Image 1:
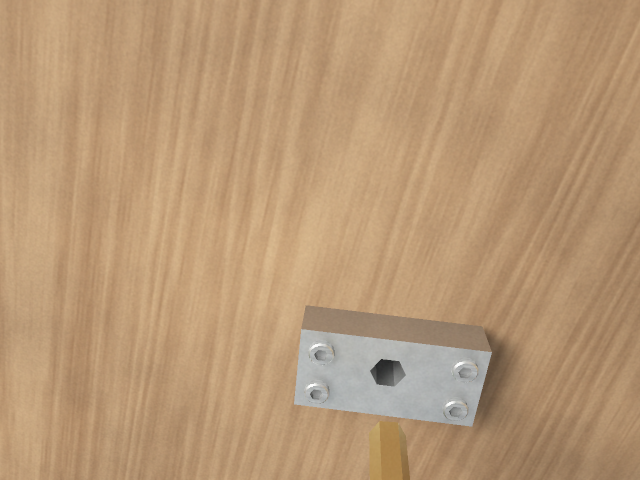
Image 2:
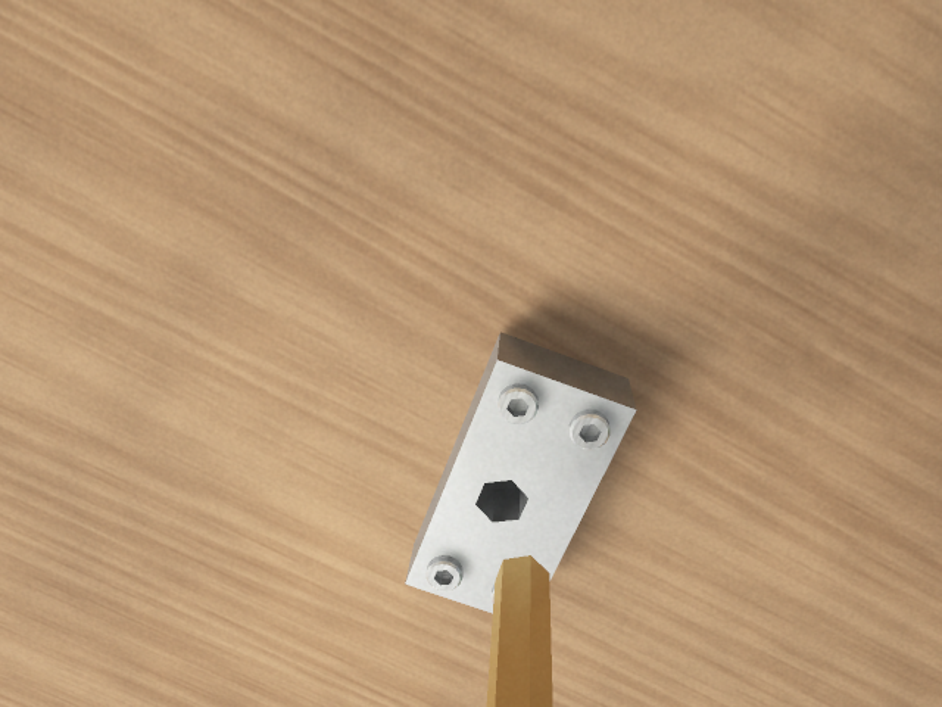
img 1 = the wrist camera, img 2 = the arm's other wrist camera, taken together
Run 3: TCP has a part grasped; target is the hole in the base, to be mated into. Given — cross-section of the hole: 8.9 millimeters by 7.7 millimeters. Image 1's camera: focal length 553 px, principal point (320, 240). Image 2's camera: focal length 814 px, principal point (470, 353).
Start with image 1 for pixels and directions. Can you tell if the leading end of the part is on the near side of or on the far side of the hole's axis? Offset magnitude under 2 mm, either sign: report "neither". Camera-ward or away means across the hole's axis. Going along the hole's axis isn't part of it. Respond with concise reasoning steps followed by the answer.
Image 1: tip at (387, 432), hole at (387, 373)
Image 2: tip at (522, 574), hole at (501, 501)
Let g be the gap along the axis, d the offset away from image 1's camera, and s the offset to the right in image 1
s ≈ -1.0 mm
In image 1 it looks 12.9 mm out along the axis: 0.6 g + 0.8 d = 12.9
In image 2 it looks 3.6 mm across the axis (right is positive): 0.99 d + 0.11 s = 3.6
Solving: g = 16.5 mm, d = 3.7 mm
=> far side
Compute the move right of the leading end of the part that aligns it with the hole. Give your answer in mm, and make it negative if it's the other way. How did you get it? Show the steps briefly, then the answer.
Tip at (387, 432), hole at (387, 373)
Gap along the axis ≈ 16.4 mm
Pushed straight in, it lands at (384, 385)
Its miss has a component of 4.0 px left
Scale that way ≈ 4.05 px/mm
Offset = 4.0 / 4.05 = 1.0 mm
=> 1.0
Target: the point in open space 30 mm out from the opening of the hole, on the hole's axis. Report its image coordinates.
(394, 466)
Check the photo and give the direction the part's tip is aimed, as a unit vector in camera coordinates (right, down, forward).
[0.07, -0.40, 0.92]
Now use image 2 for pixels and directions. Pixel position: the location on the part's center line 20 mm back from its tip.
(519, 678)
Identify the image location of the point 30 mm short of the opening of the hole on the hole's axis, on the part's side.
(493, 630)
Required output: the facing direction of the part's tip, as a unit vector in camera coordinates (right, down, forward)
[0.07, -0.40, 0.92]
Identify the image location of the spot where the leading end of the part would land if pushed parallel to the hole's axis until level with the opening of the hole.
(523, 510)
